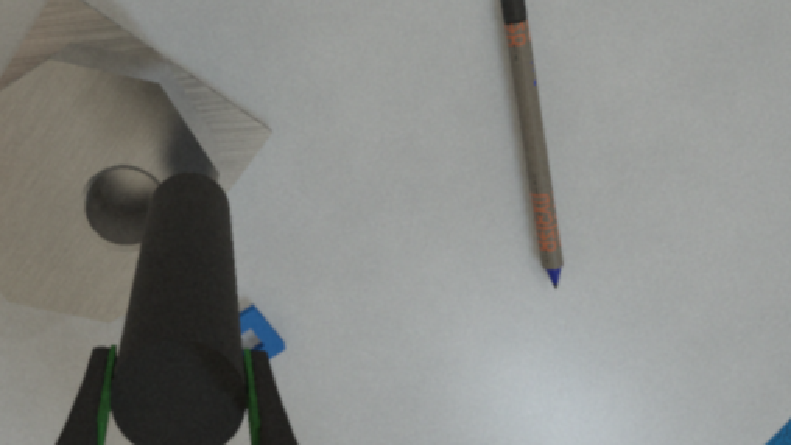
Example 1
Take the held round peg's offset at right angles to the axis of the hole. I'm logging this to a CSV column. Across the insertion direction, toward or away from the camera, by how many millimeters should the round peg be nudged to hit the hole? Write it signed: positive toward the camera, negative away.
-15.2
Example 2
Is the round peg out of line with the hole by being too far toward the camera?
Yes
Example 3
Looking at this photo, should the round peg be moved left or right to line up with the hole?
It should be moved left.
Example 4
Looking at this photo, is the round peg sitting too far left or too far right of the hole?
It's sitting too far right.
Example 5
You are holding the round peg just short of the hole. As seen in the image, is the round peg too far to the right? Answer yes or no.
Yes
